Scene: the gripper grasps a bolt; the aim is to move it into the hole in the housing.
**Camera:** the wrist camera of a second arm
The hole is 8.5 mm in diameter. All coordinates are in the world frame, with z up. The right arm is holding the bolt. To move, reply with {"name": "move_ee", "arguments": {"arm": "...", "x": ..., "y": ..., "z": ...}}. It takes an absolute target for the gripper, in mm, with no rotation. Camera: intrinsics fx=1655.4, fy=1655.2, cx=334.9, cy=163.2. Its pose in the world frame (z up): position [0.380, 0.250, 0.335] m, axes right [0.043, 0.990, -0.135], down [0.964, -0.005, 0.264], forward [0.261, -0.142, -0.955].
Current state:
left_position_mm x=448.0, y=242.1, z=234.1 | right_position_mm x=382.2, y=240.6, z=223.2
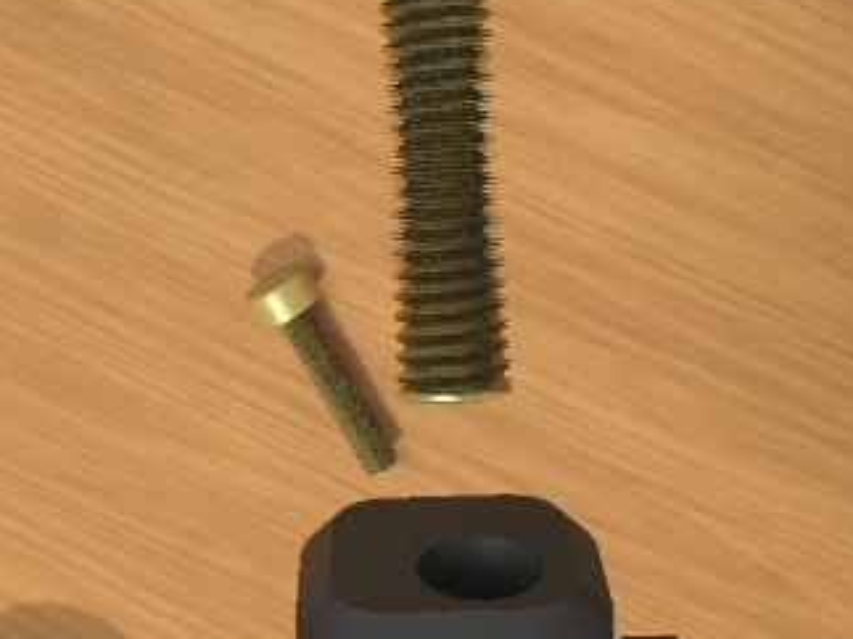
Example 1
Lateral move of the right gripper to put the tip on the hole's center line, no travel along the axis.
{"name": "move_ee", "arguments": {"arm": "right", "x": 382.2, "y": 242.2, "z": 225.2}}
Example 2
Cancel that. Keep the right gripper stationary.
{"name": "move_ee", "arguments": {"arm": "right", "x": 382.2, "y": 240.6, "z": 223.2}}
